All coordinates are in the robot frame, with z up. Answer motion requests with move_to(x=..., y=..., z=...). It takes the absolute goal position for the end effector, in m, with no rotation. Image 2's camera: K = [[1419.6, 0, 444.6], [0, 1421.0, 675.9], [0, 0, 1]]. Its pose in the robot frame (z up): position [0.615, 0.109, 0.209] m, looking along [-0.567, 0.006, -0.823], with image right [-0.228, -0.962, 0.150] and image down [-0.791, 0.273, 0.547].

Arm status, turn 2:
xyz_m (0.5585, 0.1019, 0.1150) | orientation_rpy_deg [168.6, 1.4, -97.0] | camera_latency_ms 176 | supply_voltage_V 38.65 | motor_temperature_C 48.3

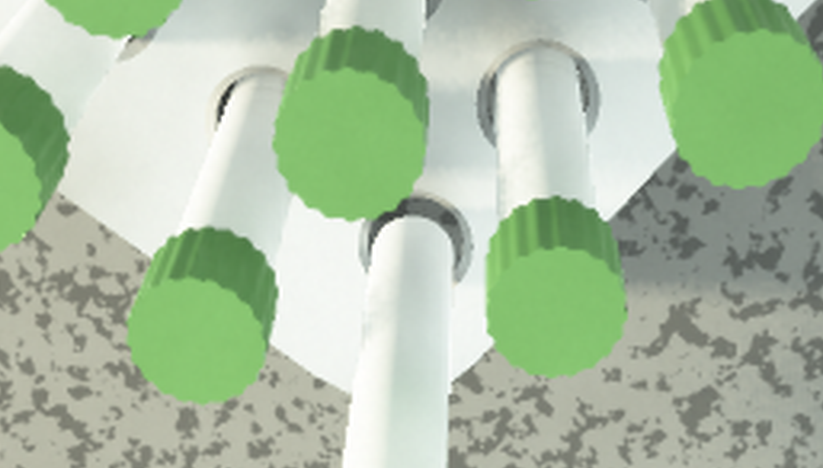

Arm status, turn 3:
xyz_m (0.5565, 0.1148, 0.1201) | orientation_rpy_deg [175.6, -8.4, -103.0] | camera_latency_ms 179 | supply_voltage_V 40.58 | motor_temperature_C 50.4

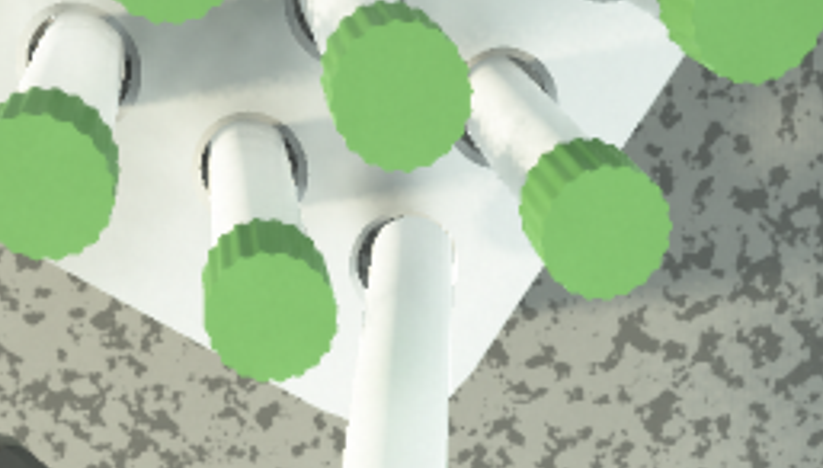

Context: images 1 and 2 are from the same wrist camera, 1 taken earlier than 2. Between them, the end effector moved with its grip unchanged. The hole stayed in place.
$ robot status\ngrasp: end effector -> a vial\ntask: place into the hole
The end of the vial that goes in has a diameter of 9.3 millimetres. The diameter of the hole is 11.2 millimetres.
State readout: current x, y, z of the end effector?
(0.5565, 0.1148, 0.1201)
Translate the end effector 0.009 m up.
move_to(x=0.5565, y=0.1148, z=0.1291)
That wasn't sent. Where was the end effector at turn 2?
(0.5585, 0.1019, 0.1150)
